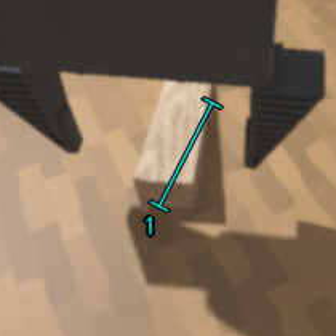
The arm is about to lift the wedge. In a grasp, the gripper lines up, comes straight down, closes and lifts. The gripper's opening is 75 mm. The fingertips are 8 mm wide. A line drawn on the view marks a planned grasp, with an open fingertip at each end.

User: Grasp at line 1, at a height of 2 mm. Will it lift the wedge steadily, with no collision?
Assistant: No
